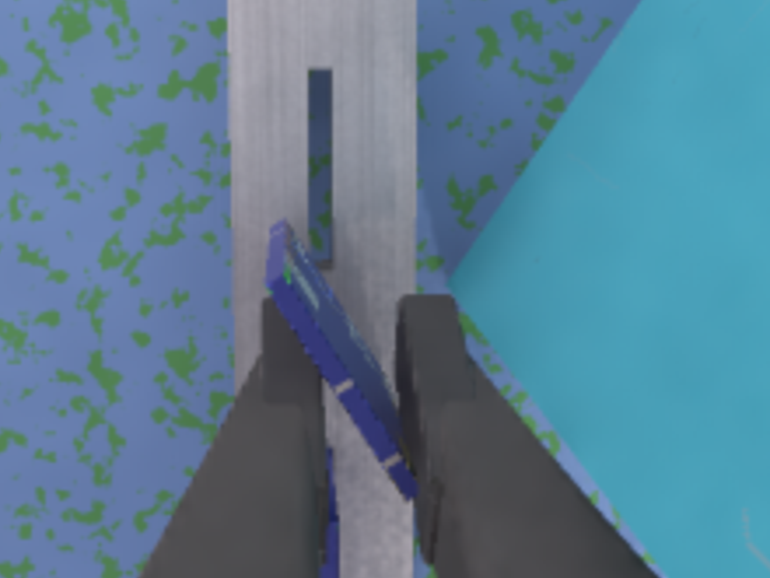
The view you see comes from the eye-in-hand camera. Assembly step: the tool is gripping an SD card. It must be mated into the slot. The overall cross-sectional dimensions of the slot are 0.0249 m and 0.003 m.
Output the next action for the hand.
Turn the SD card 31.7° clockwise, as seen from its back end. Move the SD card 1.1 mm left and 16.3 mm up in the image. Then slide it straight in.

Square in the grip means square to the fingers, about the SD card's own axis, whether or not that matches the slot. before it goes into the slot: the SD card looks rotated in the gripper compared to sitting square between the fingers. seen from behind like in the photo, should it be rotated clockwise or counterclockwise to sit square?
clockwise

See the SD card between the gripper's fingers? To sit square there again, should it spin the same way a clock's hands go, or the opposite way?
It should spin the same way as a clock's hands, by 31.7°.
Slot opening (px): [320, 170]
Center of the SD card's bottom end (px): [329, 302]
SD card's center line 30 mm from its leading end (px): [345, 383]
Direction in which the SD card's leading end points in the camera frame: [-0.03, -0.13, 0.99]
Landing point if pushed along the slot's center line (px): [329, 300]
